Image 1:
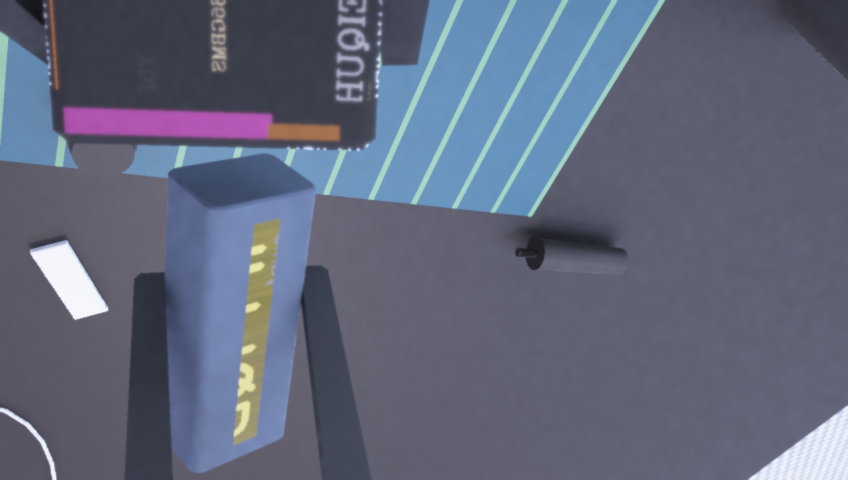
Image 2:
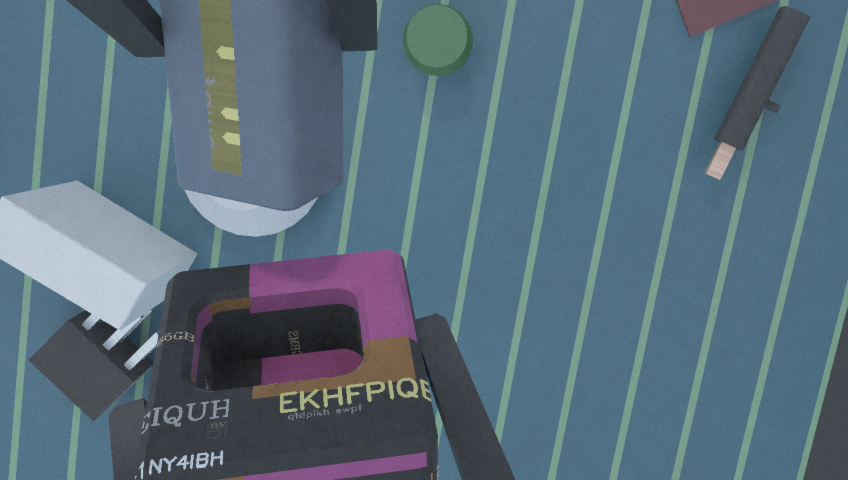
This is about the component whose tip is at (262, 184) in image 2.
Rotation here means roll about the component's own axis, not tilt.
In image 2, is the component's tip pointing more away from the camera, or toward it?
Away
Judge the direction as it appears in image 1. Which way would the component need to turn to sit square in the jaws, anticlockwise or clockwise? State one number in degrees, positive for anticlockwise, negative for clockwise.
-26
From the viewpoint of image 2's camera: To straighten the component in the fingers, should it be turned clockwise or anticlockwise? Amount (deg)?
Anticlockwise, 26°
